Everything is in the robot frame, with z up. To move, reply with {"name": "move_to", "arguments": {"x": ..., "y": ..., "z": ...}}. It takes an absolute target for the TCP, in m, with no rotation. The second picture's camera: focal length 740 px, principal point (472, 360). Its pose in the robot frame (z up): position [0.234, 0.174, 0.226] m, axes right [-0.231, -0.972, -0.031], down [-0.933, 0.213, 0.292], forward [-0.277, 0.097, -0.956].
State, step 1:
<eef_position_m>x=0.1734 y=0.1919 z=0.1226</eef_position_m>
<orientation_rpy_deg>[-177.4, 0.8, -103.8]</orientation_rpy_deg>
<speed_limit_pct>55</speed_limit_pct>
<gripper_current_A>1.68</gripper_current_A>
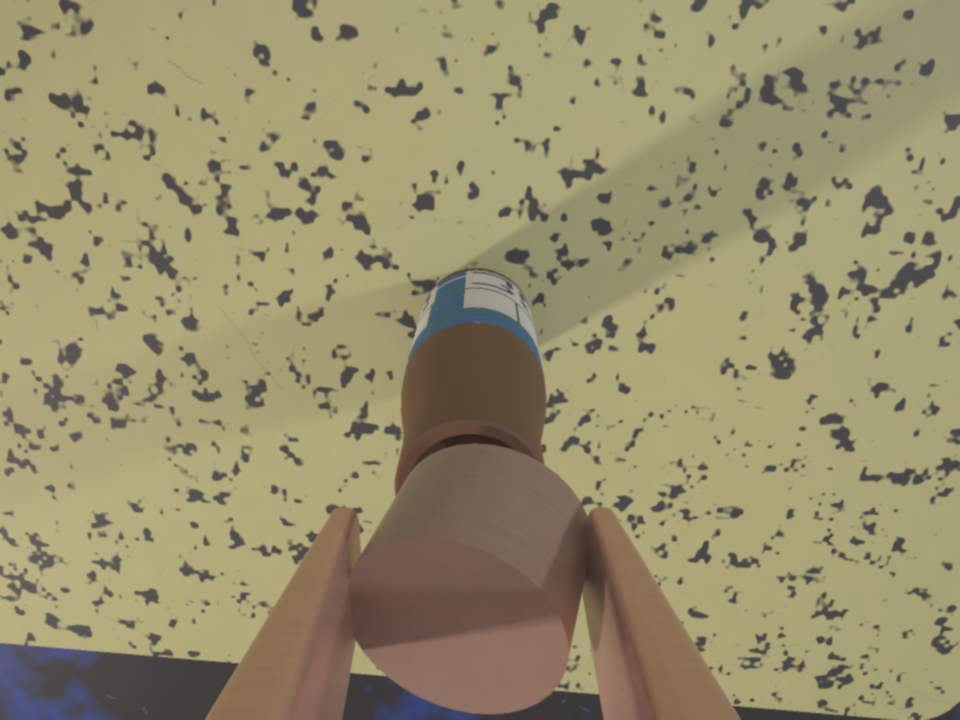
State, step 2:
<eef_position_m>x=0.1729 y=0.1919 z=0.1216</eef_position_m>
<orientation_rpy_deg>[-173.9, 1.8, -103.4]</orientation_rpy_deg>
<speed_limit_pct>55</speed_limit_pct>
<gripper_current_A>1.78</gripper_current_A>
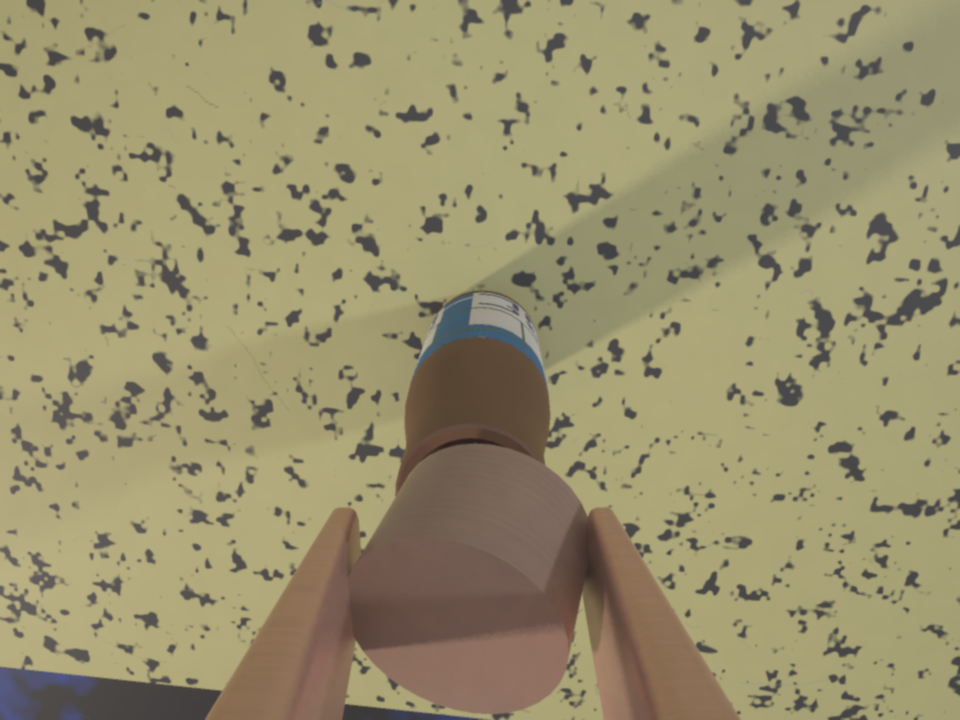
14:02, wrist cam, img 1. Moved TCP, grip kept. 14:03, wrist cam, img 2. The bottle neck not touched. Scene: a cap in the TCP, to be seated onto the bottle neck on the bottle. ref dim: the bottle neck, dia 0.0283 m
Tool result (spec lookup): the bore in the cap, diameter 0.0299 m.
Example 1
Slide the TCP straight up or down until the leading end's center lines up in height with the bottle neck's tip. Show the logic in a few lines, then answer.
Now at x=0.1729 y=0.1919 z=0.1216
Move by x=0.0000 y=0.0000 z=-0.0114
x: 0.1729 + 0.0000 = 0.1729
y: 0.1919 + 0.0000 = 0.1919
z: 0.1216 - 0.0114 = 0.1102
=> {"name": "move_to", "arguments": {"x": 0.1729, "y": 0.1919, "z": 0.1102}}
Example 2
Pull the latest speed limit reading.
55%
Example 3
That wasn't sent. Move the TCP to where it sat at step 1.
{"name": "move_to", "arguments": {"x": 0.1734, "y": 0.1919, "z": 0.1226}}
